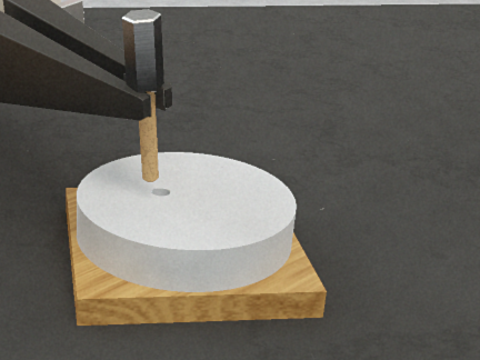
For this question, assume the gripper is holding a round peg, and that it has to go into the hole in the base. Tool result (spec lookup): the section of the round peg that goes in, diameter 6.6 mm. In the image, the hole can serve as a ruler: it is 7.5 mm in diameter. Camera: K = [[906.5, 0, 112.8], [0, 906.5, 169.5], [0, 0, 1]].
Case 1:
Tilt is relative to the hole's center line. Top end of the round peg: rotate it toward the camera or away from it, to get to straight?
Away
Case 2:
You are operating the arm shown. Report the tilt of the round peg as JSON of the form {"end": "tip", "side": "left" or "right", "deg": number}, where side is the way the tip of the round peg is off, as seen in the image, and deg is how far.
{"end": "tip", "side": "right", "deg": 4.9}
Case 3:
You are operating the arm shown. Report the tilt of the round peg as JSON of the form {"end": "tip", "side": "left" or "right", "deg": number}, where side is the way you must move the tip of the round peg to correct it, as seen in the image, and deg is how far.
{"end": "tip", "side": "left", "deg": 4.9}
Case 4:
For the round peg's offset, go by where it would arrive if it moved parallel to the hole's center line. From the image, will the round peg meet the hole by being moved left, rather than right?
No
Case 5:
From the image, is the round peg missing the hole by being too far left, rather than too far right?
Yes
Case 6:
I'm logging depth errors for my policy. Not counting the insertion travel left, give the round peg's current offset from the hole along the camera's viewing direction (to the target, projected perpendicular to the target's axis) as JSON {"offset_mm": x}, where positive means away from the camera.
{"offset_mm": -3.6}
